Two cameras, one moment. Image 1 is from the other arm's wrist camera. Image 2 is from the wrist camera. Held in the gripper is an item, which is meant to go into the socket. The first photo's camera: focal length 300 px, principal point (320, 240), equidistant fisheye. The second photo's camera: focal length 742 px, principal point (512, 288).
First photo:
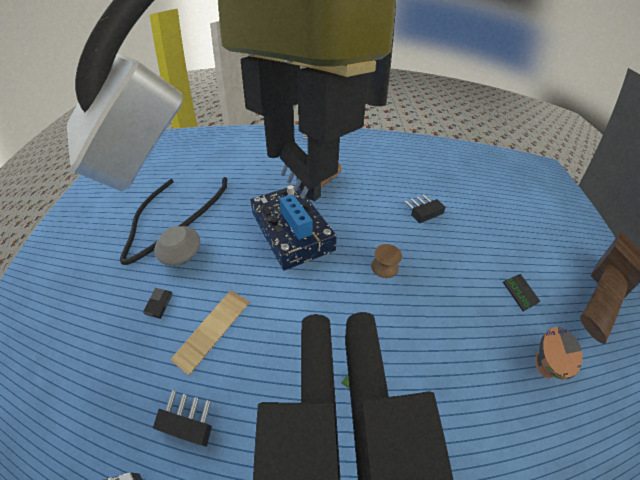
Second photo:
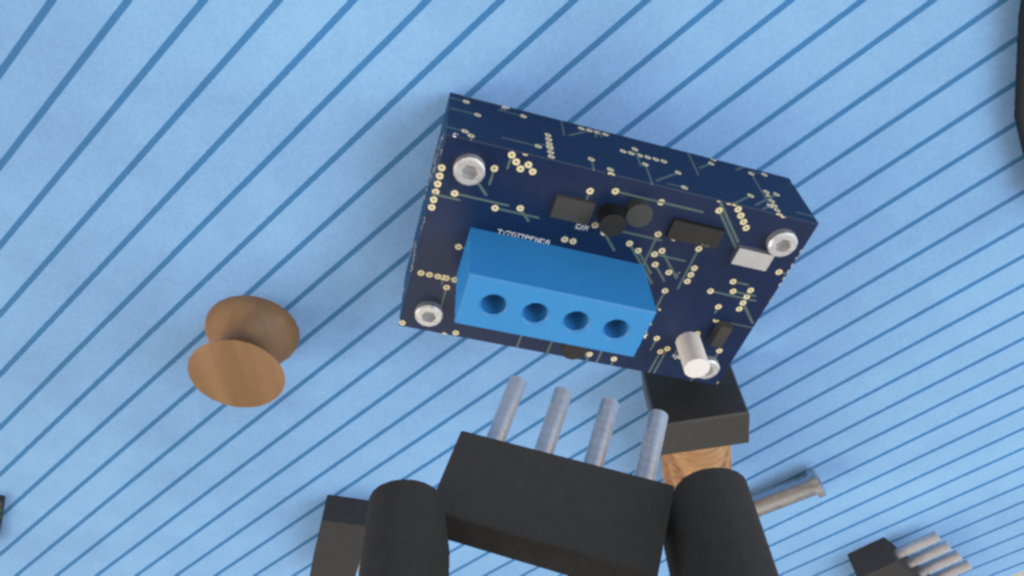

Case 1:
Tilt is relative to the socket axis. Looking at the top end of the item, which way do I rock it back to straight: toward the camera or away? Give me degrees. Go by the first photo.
Away from the camera, 10°

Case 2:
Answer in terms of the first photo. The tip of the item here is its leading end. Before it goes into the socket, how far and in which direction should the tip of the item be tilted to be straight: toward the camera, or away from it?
10° toward the camera

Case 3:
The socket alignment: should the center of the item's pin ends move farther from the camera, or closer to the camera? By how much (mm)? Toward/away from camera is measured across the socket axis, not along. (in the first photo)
Closer, 3.6 mm

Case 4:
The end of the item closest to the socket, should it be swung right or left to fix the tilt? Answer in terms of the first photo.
It should be swung right.

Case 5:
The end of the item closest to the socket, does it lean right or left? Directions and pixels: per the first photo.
It leans left.

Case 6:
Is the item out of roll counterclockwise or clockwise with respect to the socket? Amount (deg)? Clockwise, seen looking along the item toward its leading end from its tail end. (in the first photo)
Counterclockwise, 17 deg

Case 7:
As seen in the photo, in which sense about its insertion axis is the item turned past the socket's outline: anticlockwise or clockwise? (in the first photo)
anticlockwise

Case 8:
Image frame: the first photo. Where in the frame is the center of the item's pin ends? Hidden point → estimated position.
(292, 185)

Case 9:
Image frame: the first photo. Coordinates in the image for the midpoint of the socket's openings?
(295, 208)

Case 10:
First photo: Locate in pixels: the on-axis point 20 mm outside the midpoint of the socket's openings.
(294, 187)

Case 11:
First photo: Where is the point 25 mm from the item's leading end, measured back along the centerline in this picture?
(303, 160)

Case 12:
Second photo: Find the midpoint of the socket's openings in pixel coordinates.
(555, 318)

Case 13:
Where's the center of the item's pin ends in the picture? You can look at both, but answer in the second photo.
(586, 397)

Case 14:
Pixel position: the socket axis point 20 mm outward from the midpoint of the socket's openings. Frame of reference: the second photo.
(565, 397)

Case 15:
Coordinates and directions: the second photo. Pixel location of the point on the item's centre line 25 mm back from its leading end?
(544, 535)

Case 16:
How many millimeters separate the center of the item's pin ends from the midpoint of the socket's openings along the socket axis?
19.1 mm

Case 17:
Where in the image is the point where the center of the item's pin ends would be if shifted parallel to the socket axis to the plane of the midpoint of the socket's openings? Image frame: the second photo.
(575, 323)

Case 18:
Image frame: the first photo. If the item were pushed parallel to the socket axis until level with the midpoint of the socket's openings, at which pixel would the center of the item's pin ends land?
(293, 205)
